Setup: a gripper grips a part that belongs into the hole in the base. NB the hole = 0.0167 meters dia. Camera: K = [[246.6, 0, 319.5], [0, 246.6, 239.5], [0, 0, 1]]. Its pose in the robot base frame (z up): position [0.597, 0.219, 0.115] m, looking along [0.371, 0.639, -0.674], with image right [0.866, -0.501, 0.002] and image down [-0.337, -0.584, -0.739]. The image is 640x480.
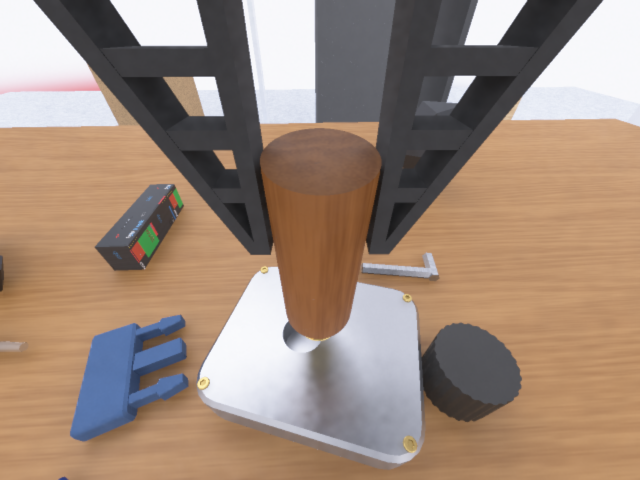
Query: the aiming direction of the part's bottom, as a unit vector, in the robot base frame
[0.06, 0.12, -0.99]
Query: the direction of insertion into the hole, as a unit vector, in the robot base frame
[0.00, 0.00, -1.00]
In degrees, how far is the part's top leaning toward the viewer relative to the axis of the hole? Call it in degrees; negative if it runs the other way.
7.5
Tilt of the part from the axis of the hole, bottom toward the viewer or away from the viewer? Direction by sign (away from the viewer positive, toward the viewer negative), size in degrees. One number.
7.5
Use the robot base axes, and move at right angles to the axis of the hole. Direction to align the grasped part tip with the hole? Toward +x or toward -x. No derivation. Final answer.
-x
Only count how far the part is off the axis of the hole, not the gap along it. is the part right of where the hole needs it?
yes
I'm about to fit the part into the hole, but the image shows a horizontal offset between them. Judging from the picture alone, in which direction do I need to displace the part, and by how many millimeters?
Left, 6.2 mm.
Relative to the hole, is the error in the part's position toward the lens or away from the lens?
Toward the lens
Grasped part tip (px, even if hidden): (318, 320)
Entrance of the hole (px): (302, 332)
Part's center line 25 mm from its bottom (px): (318, 287)
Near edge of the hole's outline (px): (303, 352)
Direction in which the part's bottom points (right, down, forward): [-0.01, 0.64, 0.76]
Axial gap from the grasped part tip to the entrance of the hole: 12.1 mm
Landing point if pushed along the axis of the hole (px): (318, 335)
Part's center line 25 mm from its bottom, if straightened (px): (317, 278)
